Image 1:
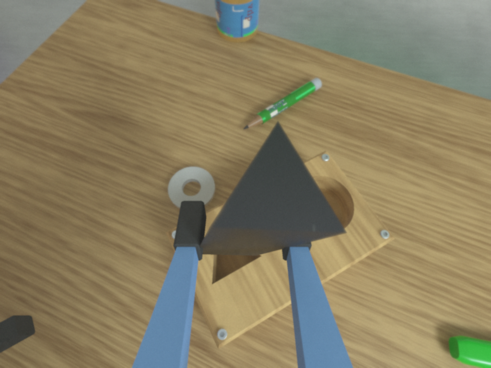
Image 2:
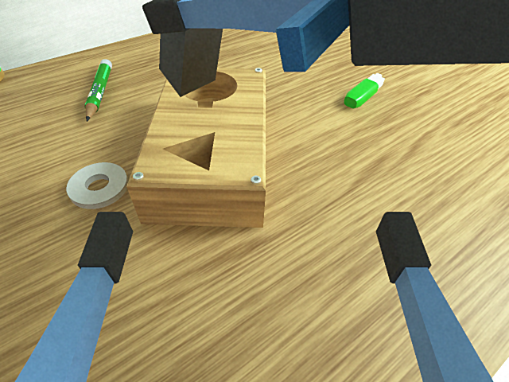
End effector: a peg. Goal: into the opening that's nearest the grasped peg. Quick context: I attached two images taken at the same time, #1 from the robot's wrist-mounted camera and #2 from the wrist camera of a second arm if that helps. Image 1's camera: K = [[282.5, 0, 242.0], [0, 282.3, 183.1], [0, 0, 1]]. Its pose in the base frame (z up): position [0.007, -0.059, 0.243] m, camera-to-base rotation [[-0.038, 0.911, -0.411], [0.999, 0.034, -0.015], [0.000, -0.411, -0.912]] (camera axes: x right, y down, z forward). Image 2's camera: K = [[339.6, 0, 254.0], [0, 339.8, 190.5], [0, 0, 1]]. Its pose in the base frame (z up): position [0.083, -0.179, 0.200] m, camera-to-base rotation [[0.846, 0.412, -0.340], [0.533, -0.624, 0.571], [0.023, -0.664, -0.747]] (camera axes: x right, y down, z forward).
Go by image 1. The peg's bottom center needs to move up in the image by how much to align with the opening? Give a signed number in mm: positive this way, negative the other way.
-0.9
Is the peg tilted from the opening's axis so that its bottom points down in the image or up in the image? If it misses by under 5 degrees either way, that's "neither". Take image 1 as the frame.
Up
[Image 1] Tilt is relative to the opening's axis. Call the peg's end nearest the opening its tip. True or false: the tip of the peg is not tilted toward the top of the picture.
False
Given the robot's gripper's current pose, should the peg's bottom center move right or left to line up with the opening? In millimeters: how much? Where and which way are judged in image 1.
0.6 mm left
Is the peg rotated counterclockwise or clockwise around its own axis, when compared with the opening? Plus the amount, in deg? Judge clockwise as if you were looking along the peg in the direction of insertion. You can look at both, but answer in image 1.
29 degrees clockwise
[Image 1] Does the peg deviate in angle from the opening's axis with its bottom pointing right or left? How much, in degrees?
11 degrees left
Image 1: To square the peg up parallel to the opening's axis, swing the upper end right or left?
Left
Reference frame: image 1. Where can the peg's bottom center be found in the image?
(227, 237)
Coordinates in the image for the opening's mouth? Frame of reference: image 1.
(229, 255)
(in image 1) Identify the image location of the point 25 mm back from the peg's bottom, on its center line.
(235, 229)
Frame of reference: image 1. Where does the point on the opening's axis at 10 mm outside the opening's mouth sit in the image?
(229, 252)
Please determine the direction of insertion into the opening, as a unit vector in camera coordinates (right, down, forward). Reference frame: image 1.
[0.00, 0.41, 0.91]
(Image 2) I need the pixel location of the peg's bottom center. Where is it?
(185, 81)
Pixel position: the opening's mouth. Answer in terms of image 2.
(195, 149)
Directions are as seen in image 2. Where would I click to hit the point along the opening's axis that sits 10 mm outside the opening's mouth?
(193, 136)
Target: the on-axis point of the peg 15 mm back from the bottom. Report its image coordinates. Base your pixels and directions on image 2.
(187, 51)
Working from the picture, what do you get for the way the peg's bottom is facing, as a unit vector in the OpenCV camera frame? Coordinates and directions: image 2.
[-0.21, 0.72, 0.65]
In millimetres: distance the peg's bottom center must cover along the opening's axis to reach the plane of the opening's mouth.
43.8 mm
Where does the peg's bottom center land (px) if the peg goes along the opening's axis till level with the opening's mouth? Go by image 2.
(194, 148)
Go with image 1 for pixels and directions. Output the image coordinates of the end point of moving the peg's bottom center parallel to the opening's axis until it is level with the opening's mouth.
(230, 253)
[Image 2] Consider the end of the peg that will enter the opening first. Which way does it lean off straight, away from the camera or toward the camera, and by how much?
Toward the camera, 4°
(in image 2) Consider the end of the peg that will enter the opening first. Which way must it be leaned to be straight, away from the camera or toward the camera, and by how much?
Away from the camera, 4°
